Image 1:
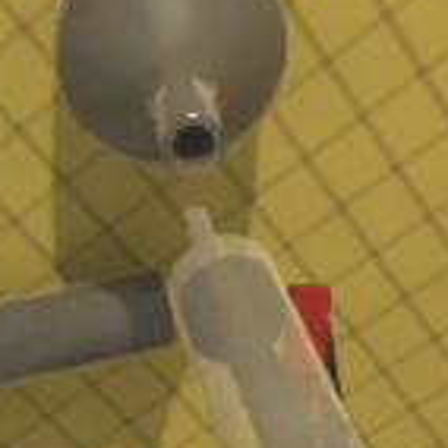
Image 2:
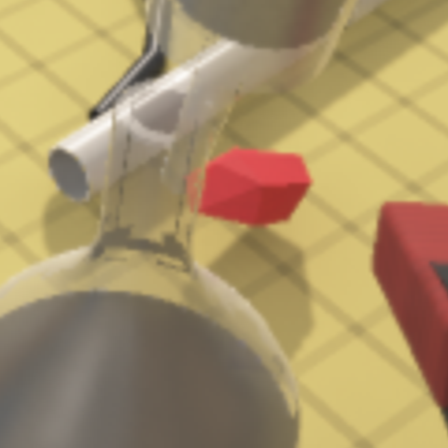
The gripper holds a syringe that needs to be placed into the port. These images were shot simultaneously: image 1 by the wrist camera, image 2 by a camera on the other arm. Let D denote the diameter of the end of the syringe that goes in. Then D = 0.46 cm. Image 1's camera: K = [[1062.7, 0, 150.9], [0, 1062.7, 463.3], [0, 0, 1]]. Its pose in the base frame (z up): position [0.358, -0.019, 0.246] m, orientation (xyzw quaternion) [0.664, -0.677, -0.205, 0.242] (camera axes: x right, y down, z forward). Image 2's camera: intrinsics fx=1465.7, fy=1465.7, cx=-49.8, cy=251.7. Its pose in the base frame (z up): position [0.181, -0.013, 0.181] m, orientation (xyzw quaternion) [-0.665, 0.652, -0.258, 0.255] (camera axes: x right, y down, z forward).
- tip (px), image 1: [194, 215]
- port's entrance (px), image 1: [193, 146]
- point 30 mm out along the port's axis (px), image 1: [211, 223]
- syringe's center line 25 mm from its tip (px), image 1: [227, 296]
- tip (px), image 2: [178, 180]
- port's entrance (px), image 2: [164, 110]
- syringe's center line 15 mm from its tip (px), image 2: [219, 74]
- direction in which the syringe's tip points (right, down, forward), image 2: [-0.12, 0.60, 0.79]
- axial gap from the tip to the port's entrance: 1 mm
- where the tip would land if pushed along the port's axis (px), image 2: [177, 188]
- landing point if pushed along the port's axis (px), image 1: [193, 213]

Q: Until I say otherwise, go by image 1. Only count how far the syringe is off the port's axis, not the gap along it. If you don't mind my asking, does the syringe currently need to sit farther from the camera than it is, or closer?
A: closer

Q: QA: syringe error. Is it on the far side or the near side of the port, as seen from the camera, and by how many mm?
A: Far side, 11 mm

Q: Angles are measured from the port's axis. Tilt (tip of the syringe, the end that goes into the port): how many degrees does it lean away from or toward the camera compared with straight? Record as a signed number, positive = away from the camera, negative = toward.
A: -6°

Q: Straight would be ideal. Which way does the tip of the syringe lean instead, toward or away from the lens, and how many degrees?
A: Toward the lens, 6°

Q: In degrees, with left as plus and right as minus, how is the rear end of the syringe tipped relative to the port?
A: -5°
